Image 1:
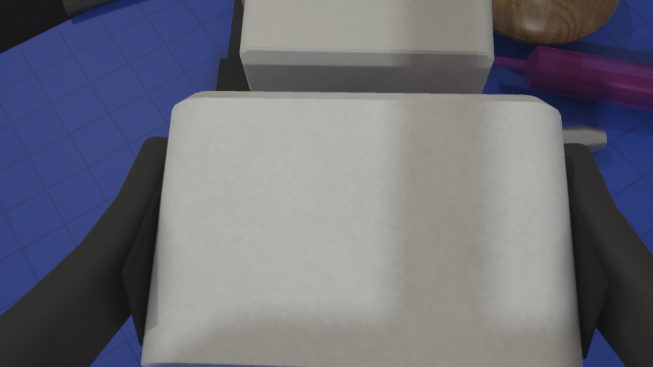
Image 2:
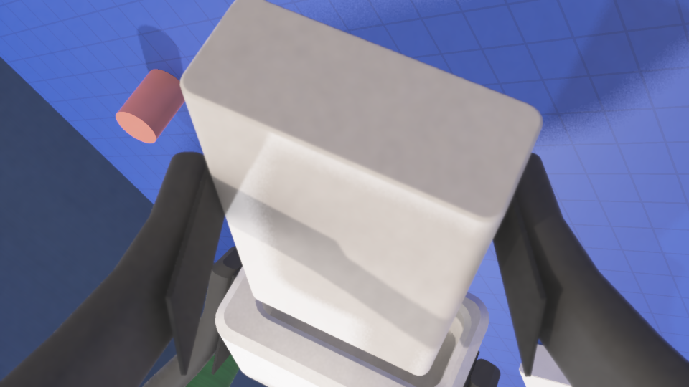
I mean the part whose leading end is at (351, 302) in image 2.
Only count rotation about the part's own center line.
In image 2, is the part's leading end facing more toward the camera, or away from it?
Away
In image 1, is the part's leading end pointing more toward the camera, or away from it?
Toward
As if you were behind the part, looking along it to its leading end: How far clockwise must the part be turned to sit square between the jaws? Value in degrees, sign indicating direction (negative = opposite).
-25
